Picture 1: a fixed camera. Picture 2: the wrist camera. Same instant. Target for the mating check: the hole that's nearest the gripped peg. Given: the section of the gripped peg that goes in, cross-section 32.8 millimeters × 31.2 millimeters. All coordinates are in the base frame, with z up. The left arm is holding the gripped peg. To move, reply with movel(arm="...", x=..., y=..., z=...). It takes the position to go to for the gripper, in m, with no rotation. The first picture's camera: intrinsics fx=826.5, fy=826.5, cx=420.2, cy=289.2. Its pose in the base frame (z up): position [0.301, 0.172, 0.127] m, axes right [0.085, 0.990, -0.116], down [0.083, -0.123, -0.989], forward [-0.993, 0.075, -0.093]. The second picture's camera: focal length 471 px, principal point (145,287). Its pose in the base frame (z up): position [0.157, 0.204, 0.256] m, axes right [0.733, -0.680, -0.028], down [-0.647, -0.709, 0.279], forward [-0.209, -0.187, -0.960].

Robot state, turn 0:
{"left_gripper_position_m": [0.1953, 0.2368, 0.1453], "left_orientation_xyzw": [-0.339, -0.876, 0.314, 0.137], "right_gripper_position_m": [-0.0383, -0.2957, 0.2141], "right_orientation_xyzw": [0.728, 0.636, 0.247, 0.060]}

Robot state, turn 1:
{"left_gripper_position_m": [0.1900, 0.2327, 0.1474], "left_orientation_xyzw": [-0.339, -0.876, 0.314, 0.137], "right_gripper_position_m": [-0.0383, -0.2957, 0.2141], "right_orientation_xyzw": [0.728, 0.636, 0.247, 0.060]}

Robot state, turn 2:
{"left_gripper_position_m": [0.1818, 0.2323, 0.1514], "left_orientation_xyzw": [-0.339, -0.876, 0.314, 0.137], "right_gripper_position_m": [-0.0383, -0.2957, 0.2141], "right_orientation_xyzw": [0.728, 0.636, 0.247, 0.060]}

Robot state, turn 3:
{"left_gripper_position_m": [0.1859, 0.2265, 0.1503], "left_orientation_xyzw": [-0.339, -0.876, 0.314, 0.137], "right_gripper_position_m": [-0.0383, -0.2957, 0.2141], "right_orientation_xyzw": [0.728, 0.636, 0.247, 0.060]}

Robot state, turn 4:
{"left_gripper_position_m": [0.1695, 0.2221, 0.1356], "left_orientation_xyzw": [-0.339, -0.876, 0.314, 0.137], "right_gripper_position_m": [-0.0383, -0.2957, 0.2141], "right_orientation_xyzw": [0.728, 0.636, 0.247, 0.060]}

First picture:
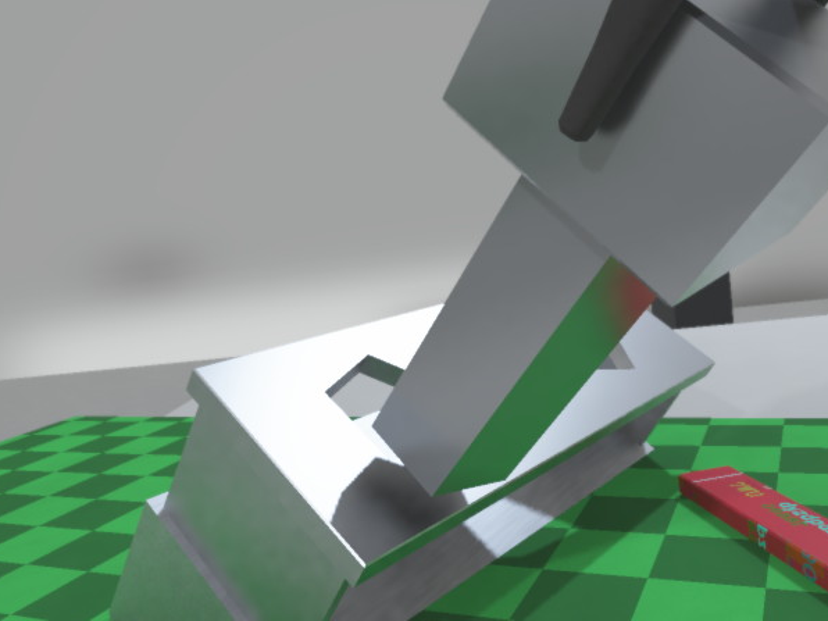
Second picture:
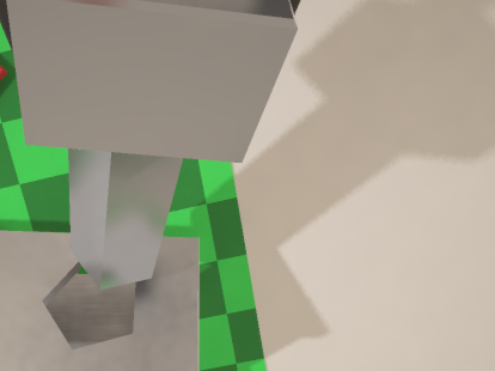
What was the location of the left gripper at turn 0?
[0.1953, 0.2368, 0.1453]
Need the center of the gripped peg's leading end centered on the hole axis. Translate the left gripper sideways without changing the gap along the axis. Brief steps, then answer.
Now at [0.1695, 0.2221, 0.1356]
Move by [-0.0155, -0.0037, 0.0106]
x: 0.1695 - 0.0155 = 0.1540
y: 0.2221 - 0.0037 = 0.2184
z: 0.1356 + 0.0106 = 0.1462
=> movel(arm="left", x=0.1540, y=0.2184, z=0.1462)
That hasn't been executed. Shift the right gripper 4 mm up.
movel(arm="right", x=-0.0383, y=-0.2957, z=0.2181)
